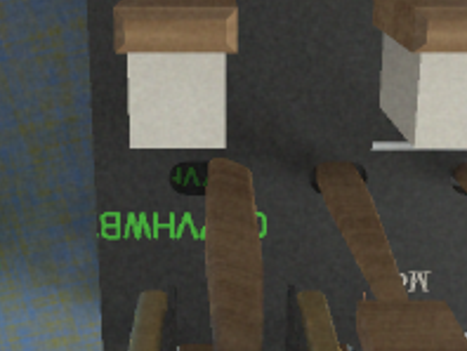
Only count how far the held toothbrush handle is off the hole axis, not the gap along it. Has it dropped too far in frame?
No
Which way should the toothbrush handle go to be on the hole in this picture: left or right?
left
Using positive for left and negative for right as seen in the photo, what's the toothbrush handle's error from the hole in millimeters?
-6.0 mm
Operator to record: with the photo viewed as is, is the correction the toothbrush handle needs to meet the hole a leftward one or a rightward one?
Leftward
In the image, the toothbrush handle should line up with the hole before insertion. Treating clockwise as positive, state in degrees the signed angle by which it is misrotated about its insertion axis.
+20°
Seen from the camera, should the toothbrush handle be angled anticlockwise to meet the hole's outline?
Yes
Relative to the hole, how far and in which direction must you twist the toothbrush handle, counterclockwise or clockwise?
Twist it 20° counterclockwise.
